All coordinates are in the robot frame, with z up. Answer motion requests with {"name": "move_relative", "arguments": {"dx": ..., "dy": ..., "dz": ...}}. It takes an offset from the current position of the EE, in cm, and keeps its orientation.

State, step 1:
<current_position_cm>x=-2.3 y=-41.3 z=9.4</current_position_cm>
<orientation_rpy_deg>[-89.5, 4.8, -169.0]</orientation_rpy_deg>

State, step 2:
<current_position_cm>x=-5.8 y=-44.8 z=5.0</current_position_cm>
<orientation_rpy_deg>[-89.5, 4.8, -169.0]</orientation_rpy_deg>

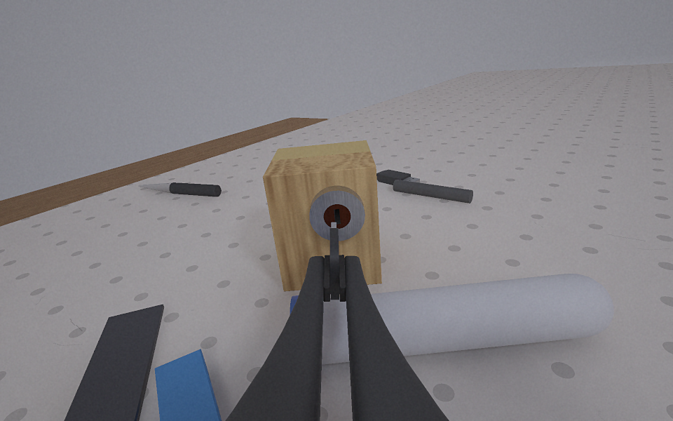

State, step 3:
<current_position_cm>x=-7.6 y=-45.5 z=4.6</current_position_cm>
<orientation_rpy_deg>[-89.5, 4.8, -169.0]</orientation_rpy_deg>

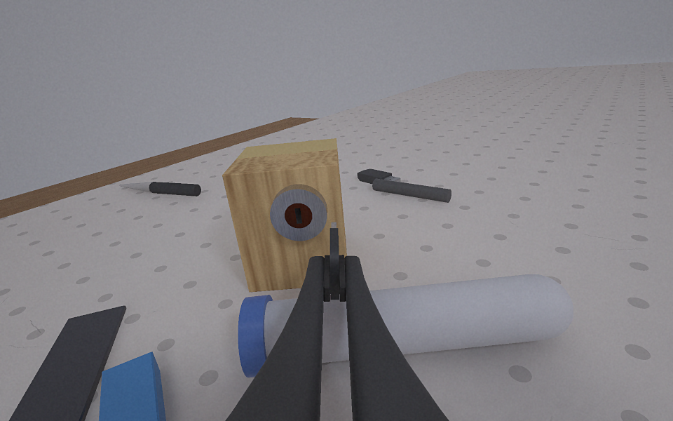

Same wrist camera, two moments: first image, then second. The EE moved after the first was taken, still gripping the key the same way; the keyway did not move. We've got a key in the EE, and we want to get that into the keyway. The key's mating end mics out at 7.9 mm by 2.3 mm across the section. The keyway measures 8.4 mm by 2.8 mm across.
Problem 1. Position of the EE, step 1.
x=-2.3 y=-41.3 z=9.4
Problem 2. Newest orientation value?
[-89.5, 4.8, -169.0]
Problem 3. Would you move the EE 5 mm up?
{"name": "move_relative", "arguments": {"dx": 0.0, "dy": 0.0, "dz": 0.5}}
